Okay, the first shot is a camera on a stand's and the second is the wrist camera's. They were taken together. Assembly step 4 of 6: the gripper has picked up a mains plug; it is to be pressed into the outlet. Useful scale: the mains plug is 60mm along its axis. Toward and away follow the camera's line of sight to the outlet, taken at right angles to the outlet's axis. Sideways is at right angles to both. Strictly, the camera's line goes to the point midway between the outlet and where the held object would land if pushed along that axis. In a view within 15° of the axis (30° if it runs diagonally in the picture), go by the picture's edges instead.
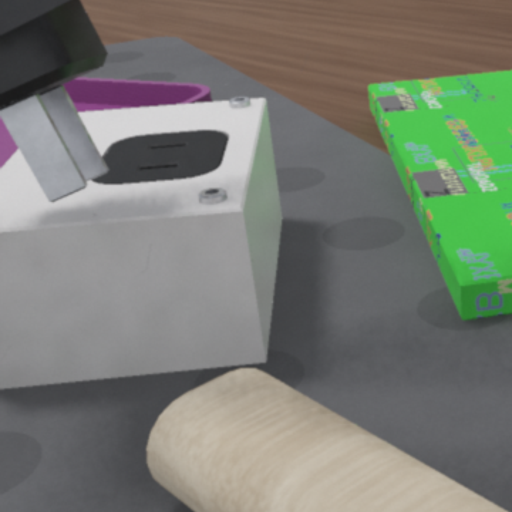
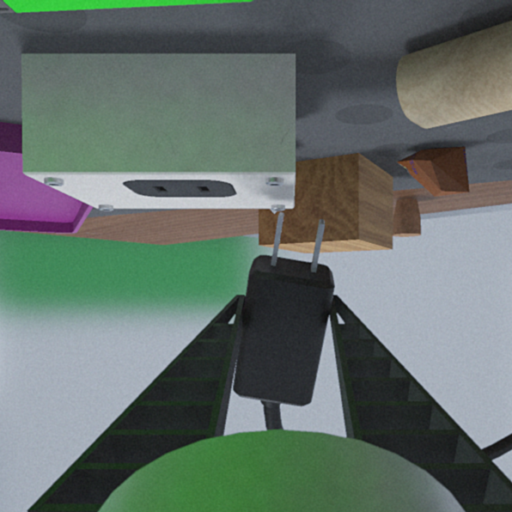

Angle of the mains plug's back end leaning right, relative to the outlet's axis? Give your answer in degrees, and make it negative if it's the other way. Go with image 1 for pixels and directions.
-16
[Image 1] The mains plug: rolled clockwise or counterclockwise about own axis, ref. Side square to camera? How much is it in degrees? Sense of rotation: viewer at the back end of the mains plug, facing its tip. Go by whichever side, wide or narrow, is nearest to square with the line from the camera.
clockwise, 19°
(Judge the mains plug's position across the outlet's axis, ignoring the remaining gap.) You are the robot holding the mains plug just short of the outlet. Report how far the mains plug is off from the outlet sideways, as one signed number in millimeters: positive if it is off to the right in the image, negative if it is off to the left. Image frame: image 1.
-15 mm
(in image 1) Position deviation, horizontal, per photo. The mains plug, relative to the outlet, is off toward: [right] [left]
Left
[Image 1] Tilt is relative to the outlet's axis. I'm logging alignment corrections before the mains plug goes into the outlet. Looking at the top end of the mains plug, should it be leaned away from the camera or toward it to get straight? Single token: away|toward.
toward
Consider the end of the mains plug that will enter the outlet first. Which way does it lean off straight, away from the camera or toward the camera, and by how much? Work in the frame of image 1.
Toward the camera, 14°
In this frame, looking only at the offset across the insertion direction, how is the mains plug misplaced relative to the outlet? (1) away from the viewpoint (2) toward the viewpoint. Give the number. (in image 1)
2
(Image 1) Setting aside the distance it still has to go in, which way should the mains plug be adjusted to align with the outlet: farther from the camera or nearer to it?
Farther
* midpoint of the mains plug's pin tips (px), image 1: (81,186)
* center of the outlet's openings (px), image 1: (162,155)
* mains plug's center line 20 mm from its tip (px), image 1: (18,73)
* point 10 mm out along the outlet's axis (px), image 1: (153,106)
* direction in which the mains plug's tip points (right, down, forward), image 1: [0.39, 0.87, 0.29]
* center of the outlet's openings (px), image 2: (182,189)
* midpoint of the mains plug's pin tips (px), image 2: (301,217)
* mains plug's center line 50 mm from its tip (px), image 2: (277,362)
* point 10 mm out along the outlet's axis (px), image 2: (182,223)
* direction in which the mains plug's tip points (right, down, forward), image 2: [0.16, -0.92, -0.35]
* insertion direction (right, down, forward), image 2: [0.00, -1.00, -0.02]
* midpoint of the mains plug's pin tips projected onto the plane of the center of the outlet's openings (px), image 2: (301,194)
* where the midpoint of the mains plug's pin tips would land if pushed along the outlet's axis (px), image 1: (90,226)
